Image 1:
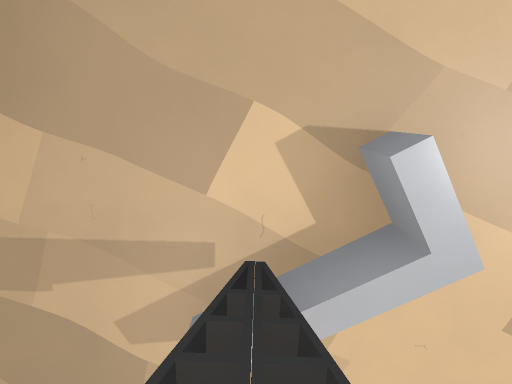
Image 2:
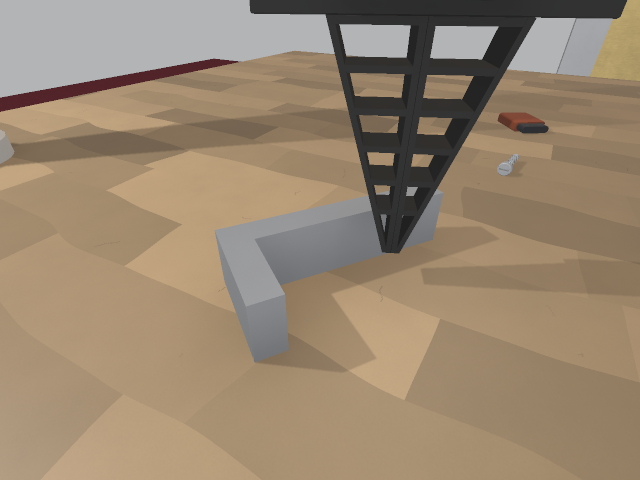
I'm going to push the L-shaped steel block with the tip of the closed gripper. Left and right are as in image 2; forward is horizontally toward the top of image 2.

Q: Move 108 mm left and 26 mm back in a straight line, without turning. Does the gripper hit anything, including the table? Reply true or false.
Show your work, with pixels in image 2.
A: Path of the gripper's tip: [389, 245] to [164, 276]
Height above the table: 21 mm to 21 mm
After 33 mm, a finger hits the L-shaped steel block at [314, 224].
Answer: true
